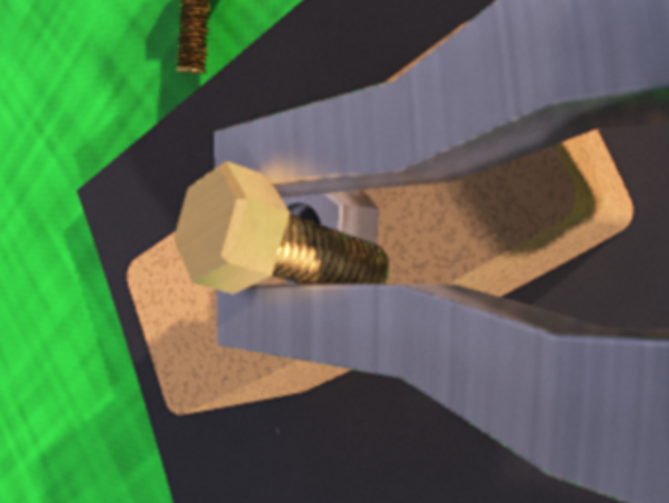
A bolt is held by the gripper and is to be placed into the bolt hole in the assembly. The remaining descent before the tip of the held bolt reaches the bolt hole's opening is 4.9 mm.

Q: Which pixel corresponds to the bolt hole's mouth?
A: [298, 232]
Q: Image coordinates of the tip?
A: [370, 274]
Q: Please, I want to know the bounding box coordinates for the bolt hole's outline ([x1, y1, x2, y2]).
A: [274, 202, 322, 262]
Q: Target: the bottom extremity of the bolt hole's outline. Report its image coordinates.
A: [298, 262]
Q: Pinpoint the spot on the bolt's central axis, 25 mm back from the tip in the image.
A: [220, 225]
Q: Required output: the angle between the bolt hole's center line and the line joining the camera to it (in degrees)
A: 34 degrees
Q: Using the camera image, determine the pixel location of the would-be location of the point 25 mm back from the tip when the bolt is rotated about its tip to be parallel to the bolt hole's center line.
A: [259, 276]
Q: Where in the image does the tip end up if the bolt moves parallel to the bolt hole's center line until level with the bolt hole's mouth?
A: [387, 273]
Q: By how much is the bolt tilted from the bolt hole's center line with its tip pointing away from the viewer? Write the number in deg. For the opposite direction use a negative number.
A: -17
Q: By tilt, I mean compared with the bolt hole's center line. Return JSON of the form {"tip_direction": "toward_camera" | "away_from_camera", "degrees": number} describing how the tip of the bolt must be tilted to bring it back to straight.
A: {"tip_direction": "away_from_camera", "degrees": 17}
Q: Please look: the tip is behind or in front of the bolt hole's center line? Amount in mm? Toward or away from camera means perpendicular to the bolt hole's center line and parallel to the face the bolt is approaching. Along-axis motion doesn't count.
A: In front, 15.0 mm
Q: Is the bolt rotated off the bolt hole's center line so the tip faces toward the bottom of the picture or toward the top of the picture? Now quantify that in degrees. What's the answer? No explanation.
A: Down, 13 degrees
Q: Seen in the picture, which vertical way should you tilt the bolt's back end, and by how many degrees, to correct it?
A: Down, 13°
